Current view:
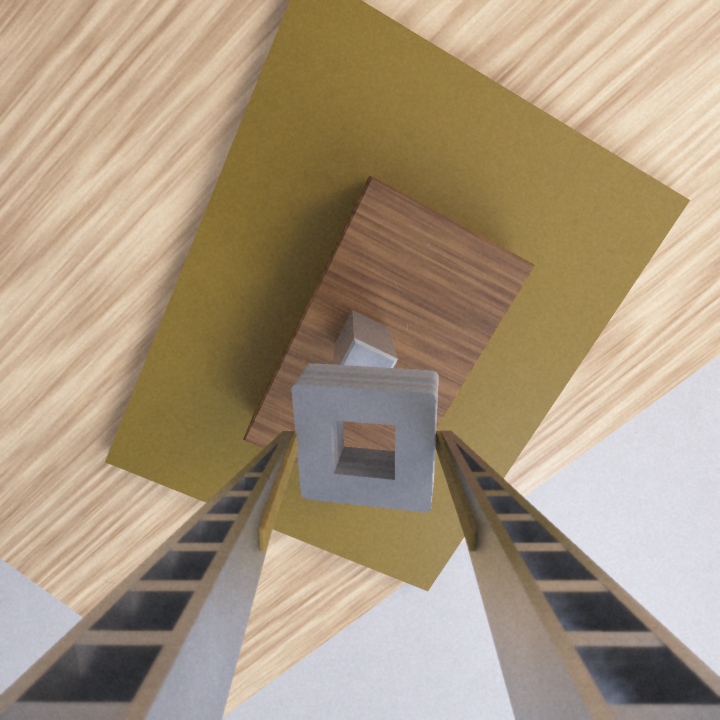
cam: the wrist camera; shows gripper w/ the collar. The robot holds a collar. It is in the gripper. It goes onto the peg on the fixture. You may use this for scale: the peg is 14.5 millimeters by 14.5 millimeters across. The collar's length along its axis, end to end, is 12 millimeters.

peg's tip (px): [365, 370]
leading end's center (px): [371, 424]
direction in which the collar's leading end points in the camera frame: [0.19, -0.41, 0.89]
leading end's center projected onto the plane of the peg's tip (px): [368, 392]
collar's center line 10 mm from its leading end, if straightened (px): [373, 442]

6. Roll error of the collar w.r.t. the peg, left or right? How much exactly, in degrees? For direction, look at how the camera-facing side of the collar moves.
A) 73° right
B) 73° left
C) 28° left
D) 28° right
C

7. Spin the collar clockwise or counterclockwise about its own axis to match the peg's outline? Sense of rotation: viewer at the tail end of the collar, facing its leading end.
clockwise

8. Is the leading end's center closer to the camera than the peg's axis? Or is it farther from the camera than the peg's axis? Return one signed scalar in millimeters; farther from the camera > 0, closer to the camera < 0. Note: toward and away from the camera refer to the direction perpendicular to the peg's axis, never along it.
+7

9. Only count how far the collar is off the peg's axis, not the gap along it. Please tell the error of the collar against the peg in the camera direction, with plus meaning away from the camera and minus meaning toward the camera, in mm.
+7 mm

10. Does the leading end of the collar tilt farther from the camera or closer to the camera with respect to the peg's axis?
closer

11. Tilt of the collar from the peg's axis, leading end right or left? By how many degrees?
13° right
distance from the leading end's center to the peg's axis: 7 mm
